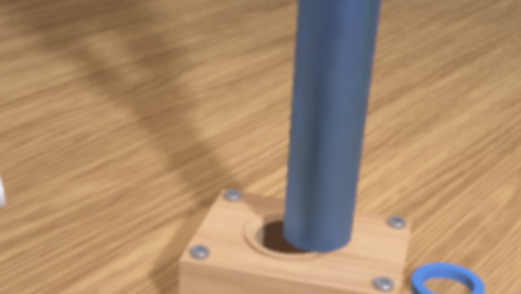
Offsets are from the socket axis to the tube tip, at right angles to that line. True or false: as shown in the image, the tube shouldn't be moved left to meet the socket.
False
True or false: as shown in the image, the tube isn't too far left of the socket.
True
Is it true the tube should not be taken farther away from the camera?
No
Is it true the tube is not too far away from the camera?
Yes
